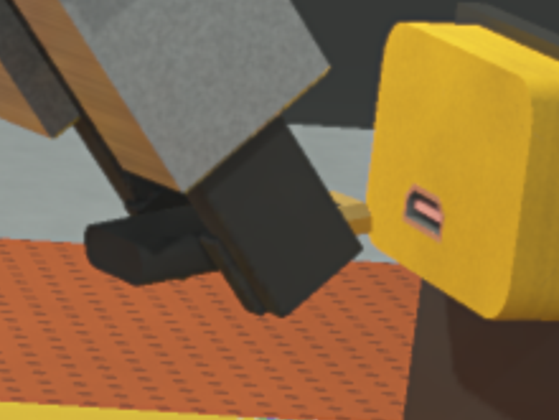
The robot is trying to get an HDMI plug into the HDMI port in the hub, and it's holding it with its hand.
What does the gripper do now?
Swing the HDMI plug's back end 11° toward the top of the picture and 8° to the far side, pivoting on its leading end. Move the HDMI plug 0.8 mm to the far side. Then push it straight in.
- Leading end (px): [350, 209]
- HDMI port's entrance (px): [424, 211]
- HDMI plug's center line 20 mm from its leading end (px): [239, 230]
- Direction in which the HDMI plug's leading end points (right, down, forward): [0.92, -0.19, 0.35]
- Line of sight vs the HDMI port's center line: 67°
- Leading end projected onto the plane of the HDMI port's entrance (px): [425, 212]
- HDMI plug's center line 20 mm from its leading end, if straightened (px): [231, 205]
